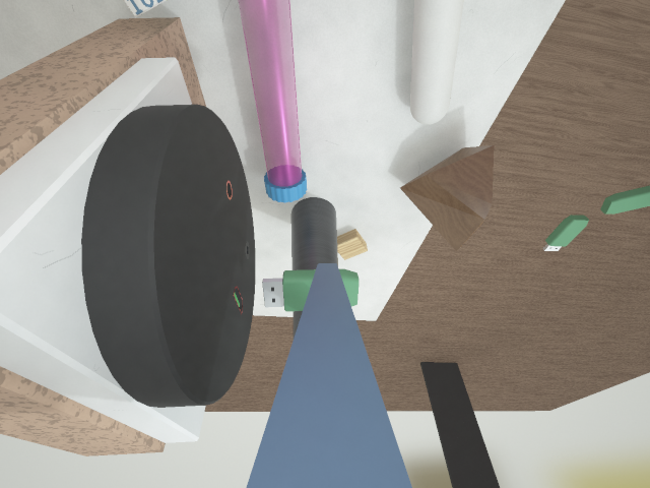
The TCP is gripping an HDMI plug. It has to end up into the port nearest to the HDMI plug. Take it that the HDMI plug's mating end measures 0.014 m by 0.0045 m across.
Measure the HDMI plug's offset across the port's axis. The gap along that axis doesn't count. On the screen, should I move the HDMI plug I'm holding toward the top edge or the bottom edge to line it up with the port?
bottom

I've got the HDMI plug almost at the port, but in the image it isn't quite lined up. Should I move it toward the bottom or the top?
bottom

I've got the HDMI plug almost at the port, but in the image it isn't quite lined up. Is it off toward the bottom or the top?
top
